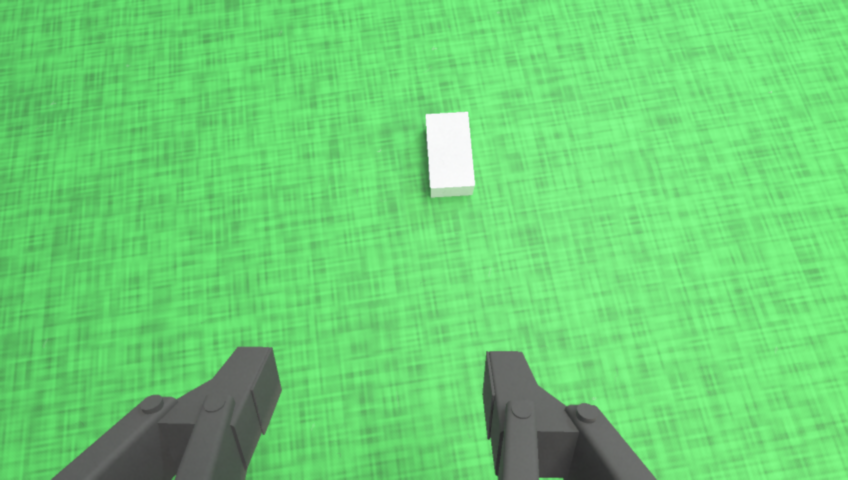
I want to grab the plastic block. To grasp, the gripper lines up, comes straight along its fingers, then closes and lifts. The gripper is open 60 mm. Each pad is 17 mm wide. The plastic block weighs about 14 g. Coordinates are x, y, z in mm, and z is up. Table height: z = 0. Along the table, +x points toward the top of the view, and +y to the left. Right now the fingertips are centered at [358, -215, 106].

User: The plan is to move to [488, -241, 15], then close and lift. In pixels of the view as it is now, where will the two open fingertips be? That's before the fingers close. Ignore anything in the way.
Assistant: [397, 127] and [503, 128]

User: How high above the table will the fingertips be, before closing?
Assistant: 15 mm

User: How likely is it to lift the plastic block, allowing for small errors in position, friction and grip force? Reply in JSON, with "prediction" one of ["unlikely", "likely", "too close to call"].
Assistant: {"prediction": "likely"}

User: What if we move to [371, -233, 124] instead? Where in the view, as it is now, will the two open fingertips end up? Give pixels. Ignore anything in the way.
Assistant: [325, 317] and [559, 321]

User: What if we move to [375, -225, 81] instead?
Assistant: [332, 317] and [501, 319]

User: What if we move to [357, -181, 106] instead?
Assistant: [162, 370] and [367, 374]
